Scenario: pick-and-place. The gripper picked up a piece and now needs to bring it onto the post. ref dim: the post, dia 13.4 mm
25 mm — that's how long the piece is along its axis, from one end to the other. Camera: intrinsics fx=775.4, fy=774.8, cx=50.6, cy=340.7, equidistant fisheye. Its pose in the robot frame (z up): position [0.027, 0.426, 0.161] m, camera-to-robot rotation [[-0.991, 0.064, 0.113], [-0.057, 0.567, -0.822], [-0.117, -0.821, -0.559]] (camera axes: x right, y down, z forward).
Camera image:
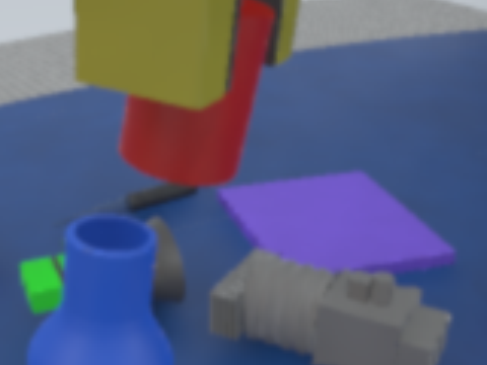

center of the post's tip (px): x=111, y=233
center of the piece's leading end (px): x=178, y=159
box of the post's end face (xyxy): [66, 213, 157, 255]
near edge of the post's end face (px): x=108, y=255
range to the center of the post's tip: 11.3 cm
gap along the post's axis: 9.3 mm
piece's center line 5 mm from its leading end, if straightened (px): x=181, y=128
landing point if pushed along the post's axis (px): x=171, y=215
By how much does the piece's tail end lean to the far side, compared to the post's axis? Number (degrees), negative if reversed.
-2
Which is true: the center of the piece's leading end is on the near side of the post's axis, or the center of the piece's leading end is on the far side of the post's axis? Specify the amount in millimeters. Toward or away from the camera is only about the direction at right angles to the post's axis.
far side, 8.5 mm
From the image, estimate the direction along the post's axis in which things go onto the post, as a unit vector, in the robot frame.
[0.15, -0.01, -0.99]
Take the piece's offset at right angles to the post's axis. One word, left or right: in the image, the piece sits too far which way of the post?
right
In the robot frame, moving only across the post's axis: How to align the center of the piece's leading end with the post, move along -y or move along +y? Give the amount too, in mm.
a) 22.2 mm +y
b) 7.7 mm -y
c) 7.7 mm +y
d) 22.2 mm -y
c
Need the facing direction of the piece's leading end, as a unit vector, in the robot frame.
[0.22, -0.05, -0.97]
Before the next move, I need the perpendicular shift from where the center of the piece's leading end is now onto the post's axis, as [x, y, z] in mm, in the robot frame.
[9.3, 7.7, 1.4]
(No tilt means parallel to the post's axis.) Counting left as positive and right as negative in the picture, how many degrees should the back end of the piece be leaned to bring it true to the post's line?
4°
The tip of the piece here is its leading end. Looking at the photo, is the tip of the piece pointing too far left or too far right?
It's pointing too far left.
